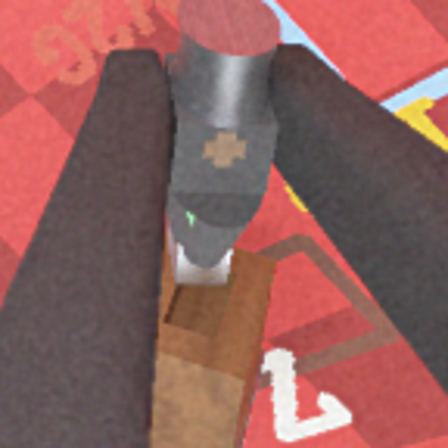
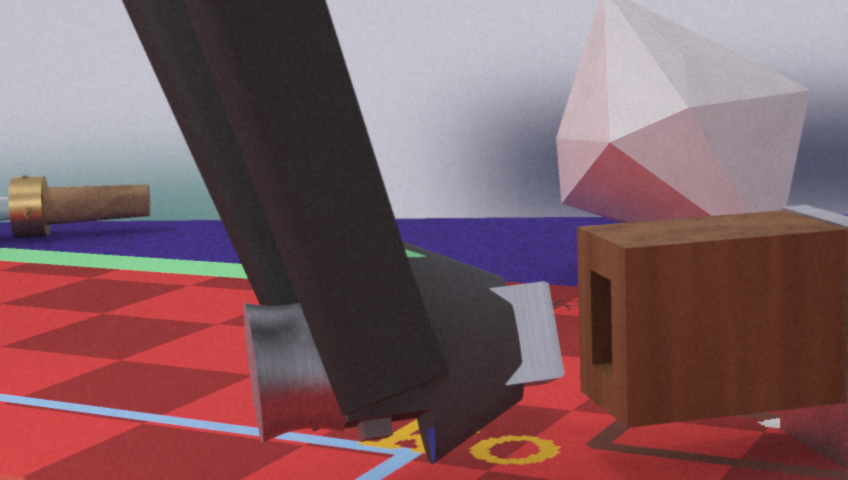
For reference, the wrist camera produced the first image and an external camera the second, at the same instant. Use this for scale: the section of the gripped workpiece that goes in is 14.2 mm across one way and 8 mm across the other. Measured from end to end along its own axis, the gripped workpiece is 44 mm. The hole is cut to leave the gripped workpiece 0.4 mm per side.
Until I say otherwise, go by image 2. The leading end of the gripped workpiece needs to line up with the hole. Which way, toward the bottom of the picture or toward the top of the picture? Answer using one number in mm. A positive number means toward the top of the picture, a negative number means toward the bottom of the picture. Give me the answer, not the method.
0.6

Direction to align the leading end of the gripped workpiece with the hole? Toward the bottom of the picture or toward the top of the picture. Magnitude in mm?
up, 0.6 mm

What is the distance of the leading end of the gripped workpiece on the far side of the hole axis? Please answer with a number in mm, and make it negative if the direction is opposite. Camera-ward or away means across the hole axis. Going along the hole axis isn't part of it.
-1.9

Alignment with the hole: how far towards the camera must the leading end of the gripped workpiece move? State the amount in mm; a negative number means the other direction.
-1.9

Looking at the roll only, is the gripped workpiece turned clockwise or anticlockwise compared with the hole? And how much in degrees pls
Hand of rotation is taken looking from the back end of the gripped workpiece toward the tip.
anticlockwise, 22°

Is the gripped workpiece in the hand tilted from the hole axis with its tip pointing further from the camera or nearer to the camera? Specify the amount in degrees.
nearer, 1°

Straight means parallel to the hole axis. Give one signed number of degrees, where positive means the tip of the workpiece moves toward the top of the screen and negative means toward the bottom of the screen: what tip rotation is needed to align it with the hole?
-2
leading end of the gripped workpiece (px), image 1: [193, 254]
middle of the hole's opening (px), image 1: [200, 296]
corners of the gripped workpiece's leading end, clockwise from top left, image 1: [166, 225], [211, 226], [223, 286], [174, 285]
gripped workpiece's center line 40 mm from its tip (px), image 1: [224, 43]
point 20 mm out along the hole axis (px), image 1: [212, 206]
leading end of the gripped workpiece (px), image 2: [549, 332]
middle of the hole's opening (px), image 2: [601, 323]
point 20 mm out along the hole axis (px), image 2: [473, 336]
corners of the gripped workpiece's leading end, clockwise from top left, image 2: [535, 292], [548, 283], [564, 374], [551, 380]
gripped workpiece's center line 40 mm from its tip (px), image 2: [281, 368]
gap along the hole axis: 8.8 mm
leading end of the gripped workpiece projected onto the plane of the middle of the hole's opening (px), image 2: [606, 327]
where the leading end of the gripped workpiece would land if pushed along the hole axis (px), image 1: [189, 293]

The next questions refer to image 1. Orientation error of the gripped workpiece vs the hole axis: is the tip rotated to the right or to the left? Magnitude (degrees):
left, 1°
